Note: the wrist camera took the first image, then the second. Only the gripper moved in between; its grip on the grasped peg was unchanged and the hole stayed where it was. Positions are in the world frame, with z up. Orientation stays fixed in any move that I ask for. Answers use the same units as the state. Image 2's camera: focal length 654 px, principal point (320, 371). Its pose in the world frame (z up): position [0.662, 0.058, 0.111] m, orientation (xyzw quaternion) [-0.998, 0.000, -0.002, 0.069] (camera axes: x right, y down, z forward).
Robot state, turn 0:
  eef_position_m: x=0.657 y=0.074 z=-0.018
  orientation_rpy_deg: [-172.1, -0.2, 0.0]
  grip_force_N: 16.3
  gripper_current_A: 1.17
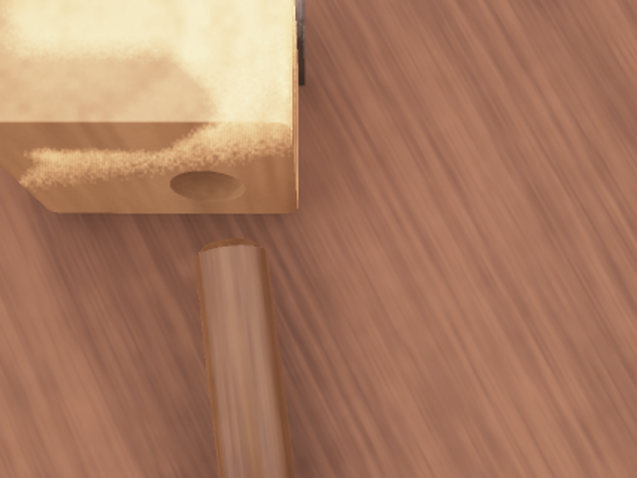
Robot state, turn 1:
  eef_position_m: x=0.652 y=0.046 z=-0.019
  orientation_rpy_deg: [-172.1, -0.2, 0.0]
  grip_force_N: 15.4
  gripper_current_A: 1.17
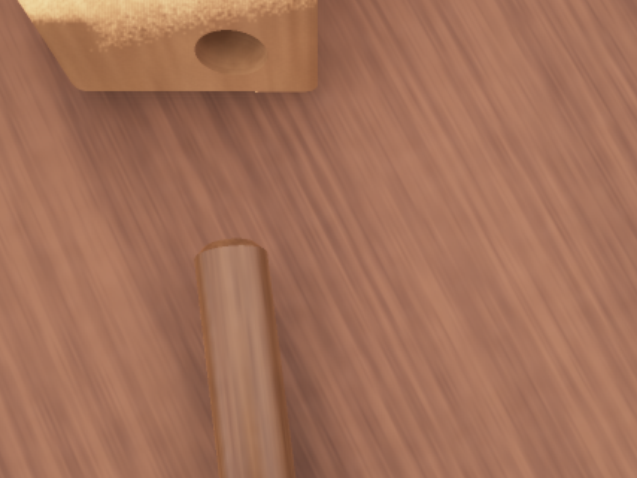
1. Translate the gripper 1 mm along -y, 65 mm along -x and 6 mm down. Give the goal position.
x=0.587 y=0.045 z=-0.025

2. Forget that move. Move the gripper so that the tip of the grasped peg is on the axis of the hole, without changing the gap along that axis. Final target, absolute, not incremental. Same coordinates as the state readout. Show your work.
Now at x=0.652 y=0.046 z=-0.019
Move by x=-0.001 y=0.000 z=-0.001
x: 0.652 - 0.001 = 0.651
y: 0.046 + 0.000 = 0.046
z: -0.019 - 0.001 = -0.020
Answer: x=0.651 y=0.046 z=-0.020

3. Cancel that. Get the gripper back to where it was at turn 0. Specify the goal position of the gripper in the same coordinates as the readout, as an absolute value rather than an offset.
x=0.657 y=0.074 z=-0.018

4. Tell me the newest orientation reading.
[-172.1, -0.2, 0.0]
